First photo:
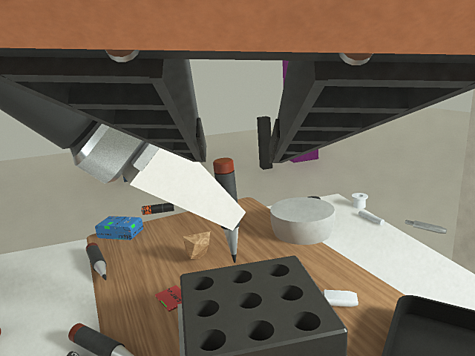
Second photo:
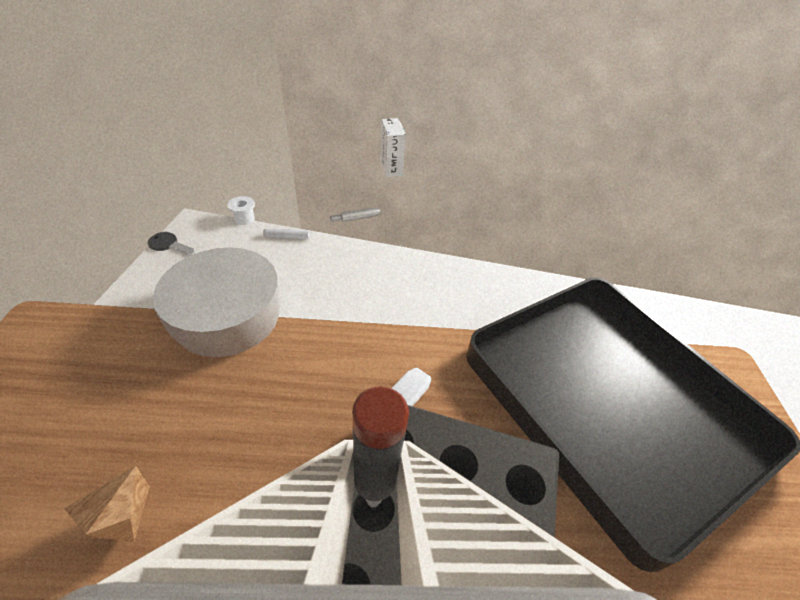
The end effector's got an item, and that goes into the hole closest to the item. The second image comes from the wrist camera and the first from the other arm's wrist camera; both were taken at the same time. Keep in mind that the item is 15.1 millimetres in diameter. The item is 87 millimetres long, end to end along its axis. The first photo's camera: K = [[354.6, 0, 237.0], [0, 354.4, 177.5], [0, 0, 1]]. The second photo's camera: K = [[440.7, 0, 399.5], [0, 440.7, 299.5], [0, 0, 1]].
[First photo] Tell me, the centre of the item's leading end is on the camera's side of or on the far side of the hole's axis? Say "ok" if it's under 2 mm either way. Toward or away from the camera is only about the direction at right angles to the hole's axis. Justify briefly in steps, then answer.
The first photo: bottom at (234,262), hole at (240,276)
The second photo: bottom at (373,507), hole at (373,508)
Let g be the gap along the axis, d the offset away from the first photo's camera, and s the offset to the right in the first photo
s ≈ -3.9 mm
In the first photo it looks 11.4 mm out along the axis: 0.84 g + 0.55 d = 11.4
In the second photo it looks -0.3 mm across the axis (right is positive): -0.9 d + 0.43 s = -0.3
Solving: g = 14.6 mm, d = -1.5 mm
Answer: ok
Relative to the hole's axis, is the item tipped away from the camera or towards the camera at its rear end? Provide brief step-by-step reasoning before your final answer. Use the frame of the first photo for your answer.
Bottom at (234,262)
50 mm back along its center line: (228,206)
If it were straight, that would be at (230,205)
The difference has a component of 0.7 px towards the camera
At about 0.49 px/mm, that's 0.7 / 0.49 = 1.4 mm
Its rear end leans asin(1.4 / 50) = 2° that way, so its bottom points away from the camera
Answer: towards
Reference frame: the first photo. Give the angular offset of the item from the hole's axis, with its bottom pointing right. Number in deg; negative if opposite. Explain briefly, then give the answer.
Bottom at (234,262)
50 mm back along its center line: (228,206)
If it were straight, that would be at (230,205)
The difference has a component of 1.8 px left
At about 1.3 px/mm, that's 1.8 / 1.3 = 1.4 mm
Its rear end leans asin(1.4 / 50) = 2° that way, so its bottom points right
Answer: 2
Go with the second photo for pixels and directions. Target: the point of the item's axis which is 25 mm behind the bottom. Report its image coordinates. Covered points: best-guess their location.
(374,487)
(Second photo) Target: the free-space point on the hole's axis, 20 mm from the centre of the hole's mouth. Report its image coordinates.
(374,492)
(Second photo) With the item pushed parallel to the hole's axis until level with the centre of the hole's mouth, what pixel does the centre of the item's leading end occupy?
(372,518)
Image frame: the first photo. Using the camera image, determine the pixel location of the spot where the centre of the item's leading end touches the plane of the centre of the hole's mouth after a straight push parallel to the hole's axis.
(236,278)
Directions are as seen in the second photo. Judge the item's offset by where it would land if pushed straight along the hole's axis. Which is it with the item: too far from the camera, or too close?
Too close to the camera, 4.2 mm.
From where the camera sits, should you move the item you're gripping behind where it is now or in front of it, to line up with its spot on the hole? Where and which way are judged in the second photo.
Behind
